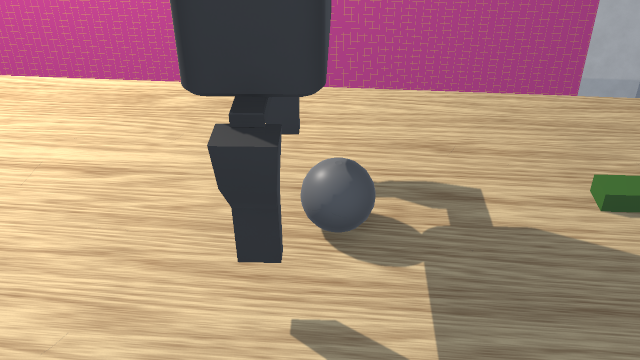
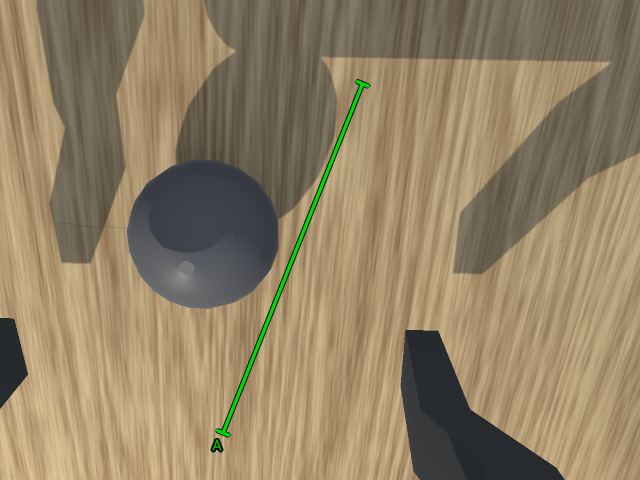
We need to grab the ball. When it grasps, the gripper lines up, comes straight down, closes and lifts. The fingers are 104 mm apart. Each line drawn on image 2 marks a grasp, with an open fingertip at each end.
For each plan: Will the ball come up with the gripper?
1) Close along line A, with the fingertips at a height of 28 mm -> No.
